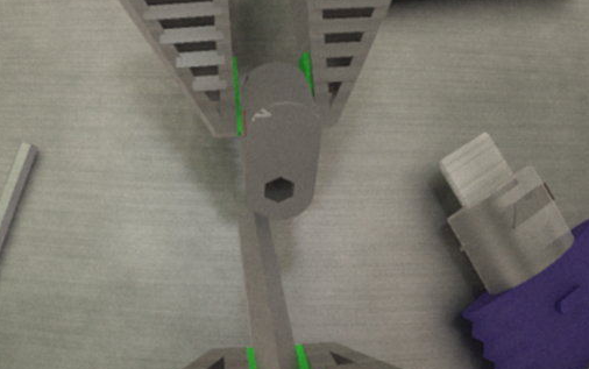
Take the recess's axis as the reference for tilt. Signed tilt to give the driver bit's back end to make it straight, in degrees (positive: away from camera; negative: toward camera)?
+13°

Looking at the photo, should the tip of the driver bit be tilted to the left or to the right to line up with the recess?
To the right.

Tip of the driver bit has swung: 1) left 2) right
1

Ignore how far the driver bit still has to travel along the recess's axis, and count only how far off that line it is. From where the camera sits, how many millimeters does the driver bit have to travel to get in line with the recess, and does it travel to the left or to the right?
6.2 mm, to the right

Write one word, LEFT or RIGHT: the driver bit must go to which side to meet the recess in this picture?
RIGHT
